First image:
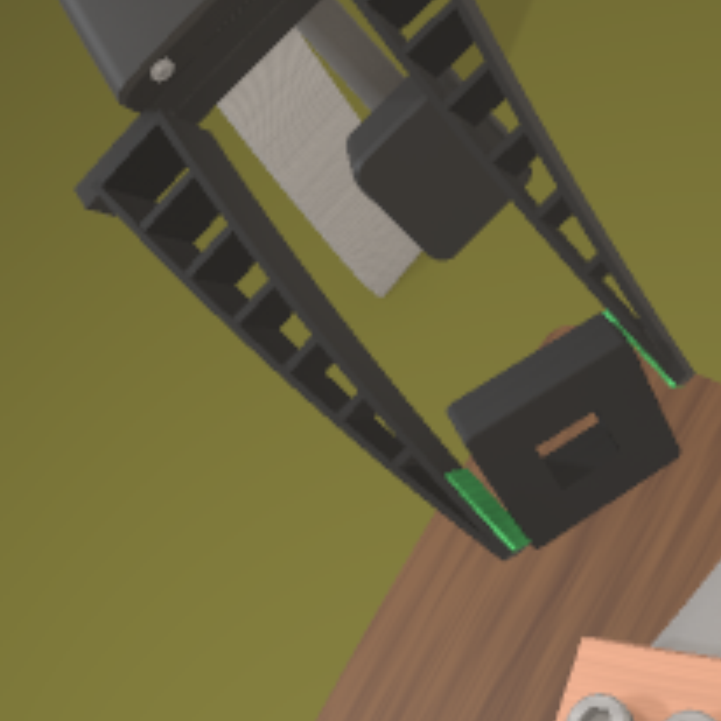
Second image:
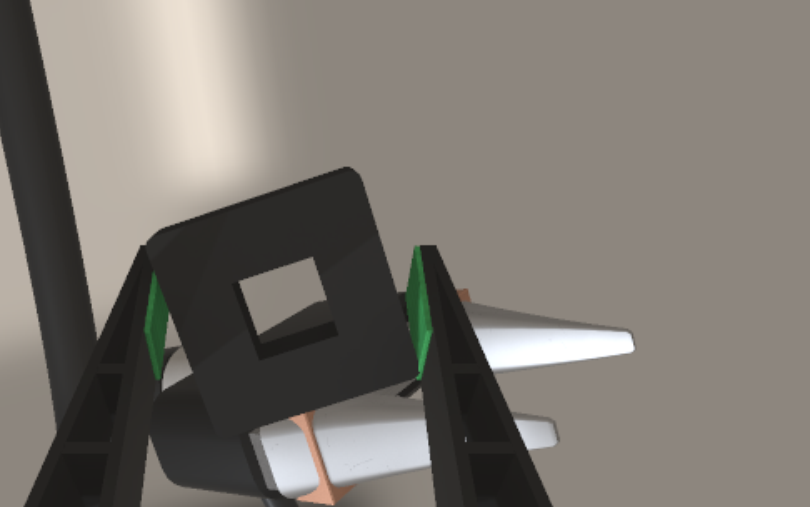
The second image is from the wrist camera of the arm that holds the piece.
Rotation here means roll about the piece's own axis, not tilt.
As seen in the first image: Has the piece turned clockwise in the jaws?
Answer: yes

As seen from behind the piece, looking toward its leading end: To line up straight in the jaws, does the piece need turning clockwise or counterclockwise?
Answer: clockwise

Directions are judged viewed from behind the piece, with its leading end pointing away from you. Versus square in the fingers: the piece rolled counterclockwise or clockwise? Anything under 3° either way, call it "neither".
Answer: counterclockwise

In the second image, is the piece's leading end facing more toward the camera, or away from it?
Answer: away

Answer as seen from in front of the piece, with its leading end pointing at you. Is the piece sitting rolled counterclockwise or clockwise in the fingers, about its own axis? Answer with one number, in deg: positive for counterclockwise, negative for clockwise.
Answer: -18
